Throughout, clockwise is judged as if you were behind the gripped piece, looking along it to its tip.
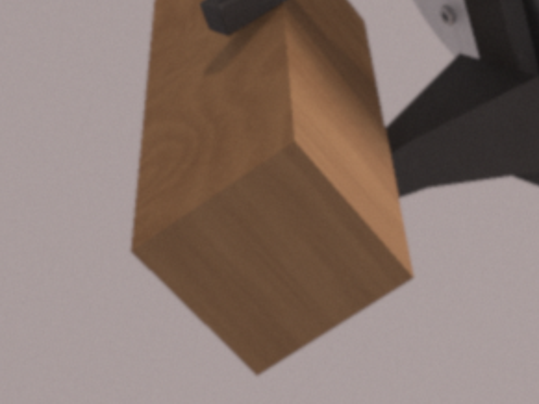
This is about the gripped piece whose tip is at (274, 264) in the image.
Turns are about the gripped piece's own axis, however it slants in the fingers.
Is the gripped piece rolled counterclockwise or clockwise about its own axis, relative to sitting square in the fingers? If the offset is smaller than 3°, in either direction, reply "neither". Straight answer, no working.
clockwise
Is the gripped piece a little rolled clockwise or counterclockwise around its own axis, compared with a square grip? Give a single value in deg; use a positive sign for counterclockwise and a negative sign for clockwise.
-19
